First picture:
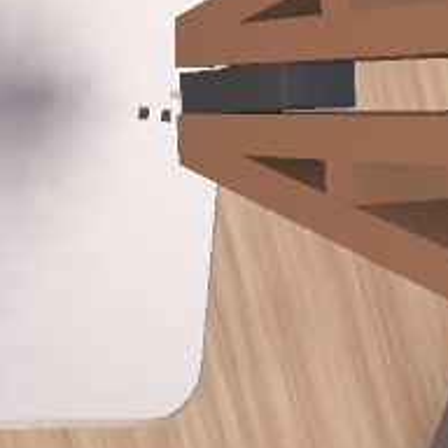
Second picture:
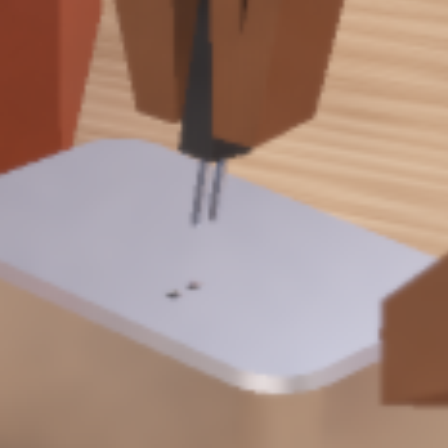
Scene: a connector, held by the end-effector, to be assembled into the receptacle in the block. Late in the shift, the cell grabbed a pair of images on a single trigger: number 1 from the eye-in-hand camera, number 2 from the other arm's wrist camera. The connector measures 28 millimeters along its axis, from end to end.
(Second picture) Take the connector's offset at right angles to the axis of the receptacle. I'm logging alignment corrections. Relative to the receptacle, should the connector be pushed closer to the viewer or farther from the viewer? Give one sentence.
It should be pushed farther from the viewer.
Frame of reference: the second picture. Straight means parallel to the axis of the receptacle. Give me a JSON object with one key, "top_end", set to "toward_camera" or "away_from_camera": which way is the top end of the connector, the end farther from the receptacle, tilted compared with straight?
{"top_end": "away_from_camera"}
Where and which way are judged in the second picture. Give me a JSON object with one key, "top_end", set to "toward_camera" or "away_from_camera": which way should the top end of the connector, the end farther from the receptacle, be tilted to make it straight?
{"top_end": "toward_camera"}
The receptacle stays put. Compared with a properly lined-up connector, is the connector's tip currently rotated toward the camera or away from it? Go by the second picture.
The tip is rotated 8° toward the camera.
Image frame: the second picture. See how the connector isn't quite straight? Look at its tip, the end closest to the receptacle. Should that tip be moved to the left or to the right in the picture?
Right
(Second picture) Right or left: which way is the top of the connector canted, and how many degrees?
Right, 7 degrees
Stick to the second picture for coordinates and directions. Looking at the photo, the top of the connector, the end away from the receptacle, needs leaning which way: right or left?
left
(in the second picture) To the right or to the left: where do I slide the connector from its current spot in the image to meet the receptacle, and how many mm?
To the left, 2 mm
